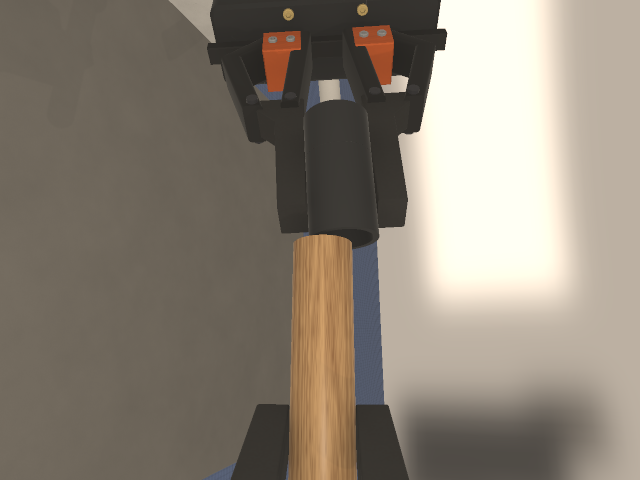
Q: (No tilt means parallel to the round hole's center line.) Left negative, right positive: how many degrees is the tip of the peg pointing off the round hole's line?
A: 3°

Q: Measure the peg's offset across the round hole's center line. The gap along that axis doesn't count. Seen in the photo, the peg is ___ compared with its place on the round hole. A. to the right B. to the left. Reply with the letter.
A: B
